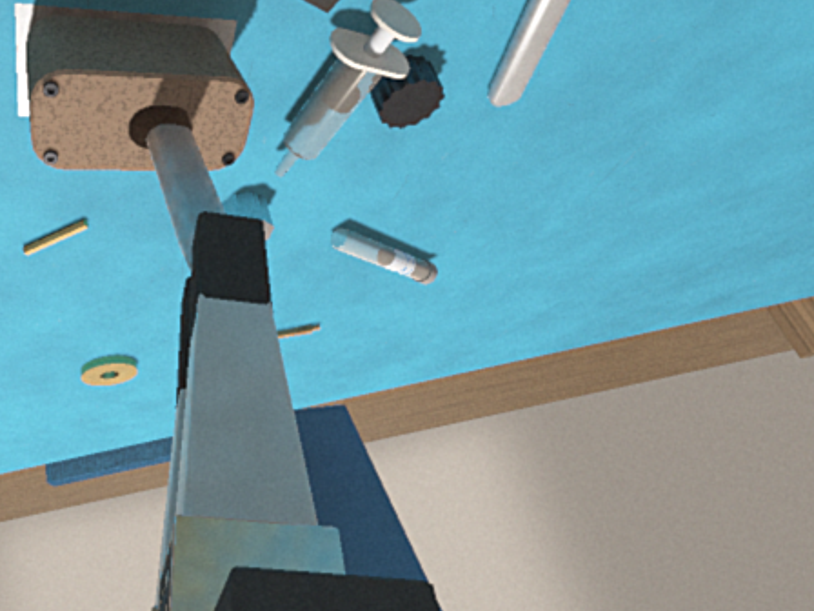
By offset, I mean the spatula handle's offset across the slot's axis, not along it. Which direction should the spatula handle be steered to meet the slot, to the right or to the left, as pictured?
It should be steered to the left.
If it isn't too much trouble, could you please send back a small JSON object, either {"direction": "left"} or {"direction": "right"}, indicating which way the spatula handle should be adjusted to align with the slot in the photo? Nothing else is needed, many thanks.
{"direction": "left"}
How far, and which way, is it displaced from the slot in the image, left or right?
1.4 mm right
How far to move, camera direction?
1.0 mm toward the camera.
